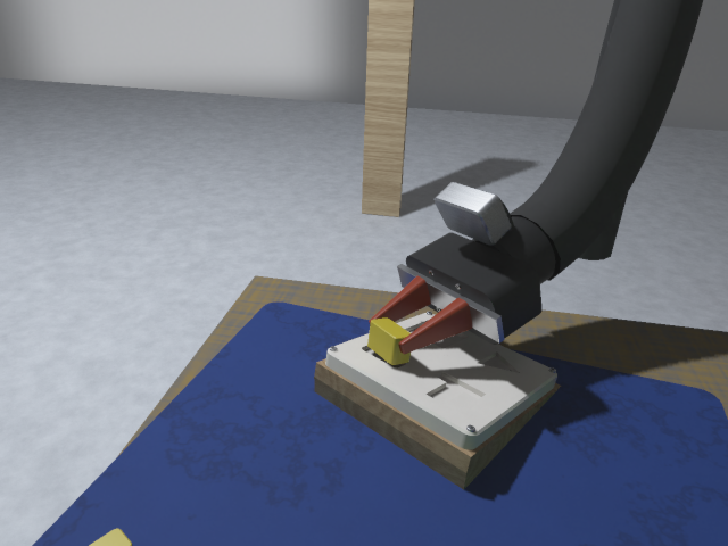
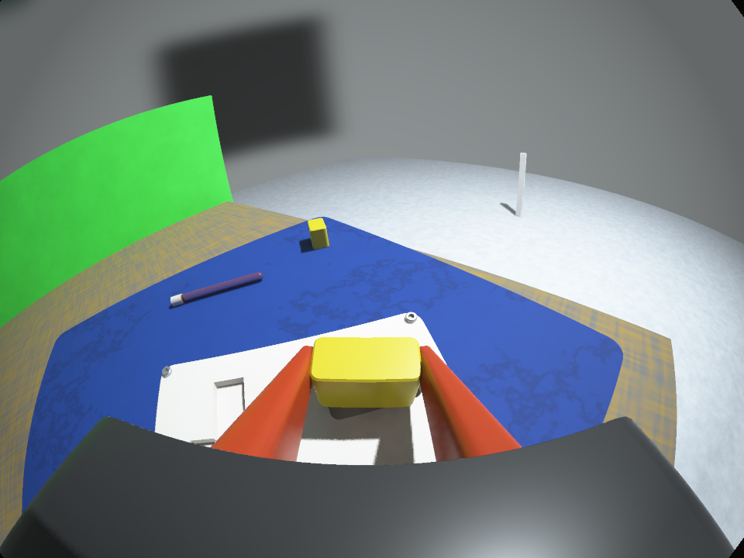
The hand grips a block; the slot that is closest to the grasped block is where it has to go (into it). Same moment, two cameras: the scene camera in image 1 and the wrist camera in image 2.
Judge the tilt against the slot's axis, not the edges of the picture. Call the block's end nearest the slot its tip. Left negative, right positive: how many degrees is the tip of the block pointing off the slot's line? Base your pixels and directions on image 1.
2°
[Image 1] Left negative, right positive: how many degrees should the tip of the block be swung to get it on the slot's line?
-2°
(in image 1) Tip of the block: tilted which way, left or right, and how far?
2° to the right
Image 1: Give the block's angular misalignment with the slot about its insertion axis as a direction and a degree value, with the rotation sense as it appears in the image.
clockwise 16 deg
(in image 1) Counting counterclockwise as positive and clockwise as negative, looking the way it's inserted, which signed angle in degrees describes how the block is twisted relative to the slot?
-16°
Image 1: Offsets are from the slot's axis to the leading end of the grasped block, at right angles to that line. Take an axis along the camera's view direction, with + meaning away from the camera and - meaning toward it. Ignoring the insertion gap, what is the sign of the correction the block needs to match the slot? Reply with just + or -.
+
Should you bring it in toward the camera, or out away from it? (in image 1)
Out away from it
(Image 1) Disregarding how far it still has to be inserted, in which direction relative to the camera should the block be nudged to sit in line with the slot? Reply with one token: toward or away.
away
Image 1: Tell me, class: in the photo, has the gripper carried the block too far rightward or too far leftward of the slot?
It has carried it too far rightward.
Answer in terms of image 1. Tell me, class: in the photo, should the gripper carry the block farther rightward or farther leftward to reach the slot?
It should carry it farther leftward.
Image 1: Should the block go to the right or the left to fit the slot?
It should go to the left.
